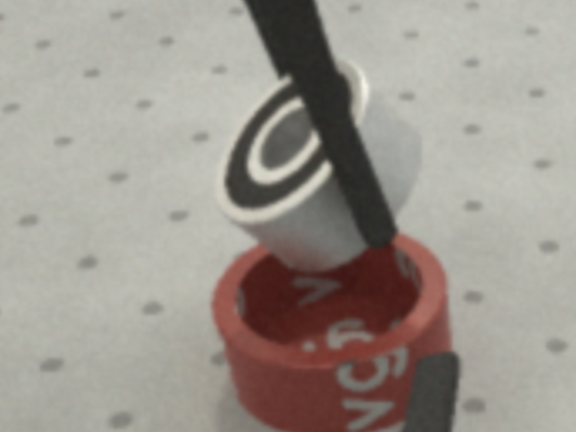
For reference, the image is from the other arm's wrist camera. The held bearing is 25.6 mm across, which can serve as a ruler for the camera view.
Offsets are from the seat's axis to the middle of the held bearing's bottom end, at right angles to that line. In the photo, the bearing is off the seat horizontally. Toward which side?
The right side
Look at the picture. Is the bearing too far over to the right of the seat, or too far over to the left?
right
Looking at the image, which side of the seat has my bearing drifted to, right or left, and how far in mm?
Right, 4.5 mm
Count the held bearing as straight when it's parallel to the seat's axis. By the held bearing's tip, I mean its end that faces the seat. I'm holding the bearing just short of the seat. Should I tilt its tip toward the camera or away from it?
Toward the camera.
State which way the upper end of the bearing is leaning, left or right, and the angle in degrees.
Left, 34.1 degrees
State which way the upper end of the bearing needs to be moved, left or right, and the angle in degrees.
Right, 34.1 degrees
